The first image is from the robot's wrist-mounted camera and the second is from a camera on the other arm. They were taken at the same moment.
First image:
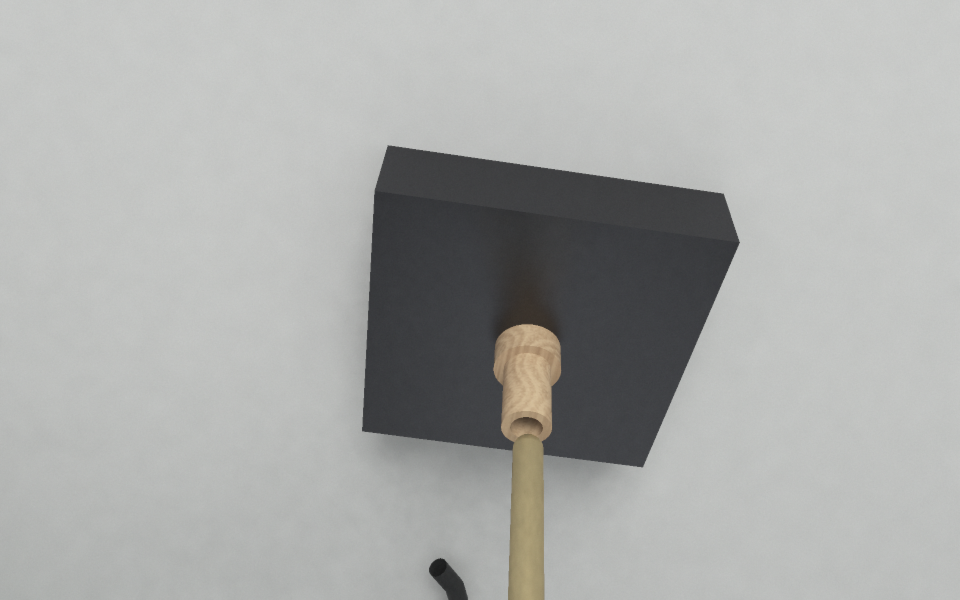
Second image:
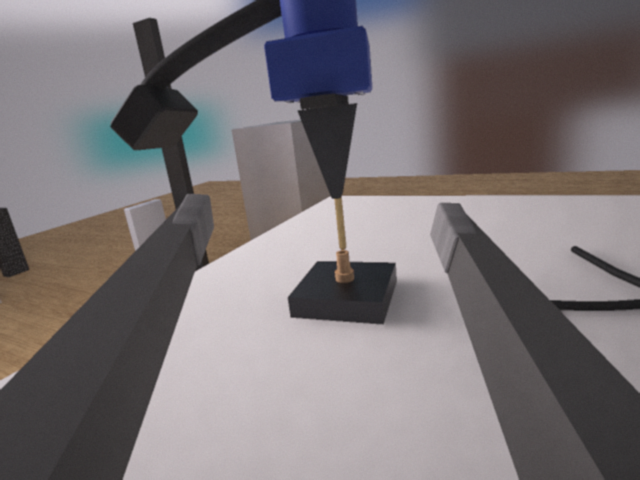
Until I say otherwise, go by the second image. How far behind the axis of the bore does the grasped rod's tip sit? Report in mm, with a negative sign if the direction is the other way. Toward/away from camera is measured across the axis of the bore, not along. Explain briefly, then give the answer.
The second image: leading end at [343, 249], bore at [342, 252]
The first image: leading end at [528, 437], bore at [526, 427]
Let g be the gap along the axis, d the offset away from the second image's camera, and s the offset to the right in the second image
s ≈ 0.7 mm
In the second image it looks 1.6 mm out along the axis: 0.94 g + 0.35 d = 1.6
In the first image it looks 0.3 mm across the axis (right is positive): 0.99 d + 0.13 s = 0.3
Solving: g = 1.6 mm, d = 0.2 mm
Answer: 0.2
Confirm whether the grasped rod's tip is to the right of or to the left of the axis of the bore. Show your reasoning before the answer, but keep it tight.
Leading end at [343, 249], bore at [342, 252]
Gap along the axis ≈ 1.7 mm
Pushed straight in, it lands at [343, 252]
Its miss has a component of 1.0 px to the right
Scale that way ≈ 1.4 px/mm
Offset = 1.0 / 1.4 = 0.7 mm
Answer: right
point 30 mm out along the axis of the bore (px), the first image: [524, 578]
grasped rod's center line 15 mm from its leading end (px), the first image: [527, 507]
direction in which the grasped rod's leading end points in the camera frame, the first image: [0.06, -0.65, 0.76]
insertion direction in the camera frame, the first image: [0.06, -0.65, 0.76]
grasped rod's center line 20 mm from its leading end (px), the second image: [340, 223]
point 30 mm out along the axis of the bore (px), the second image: [338, 211]
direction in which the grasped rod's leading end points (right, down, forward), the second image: [0.12, 0.95, 0.31]
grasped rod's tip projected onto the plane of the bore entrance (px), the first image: [528, 430]
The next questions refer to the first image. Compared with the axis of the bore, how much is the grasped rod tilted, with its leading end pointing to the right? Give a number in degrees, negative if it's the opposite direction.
0
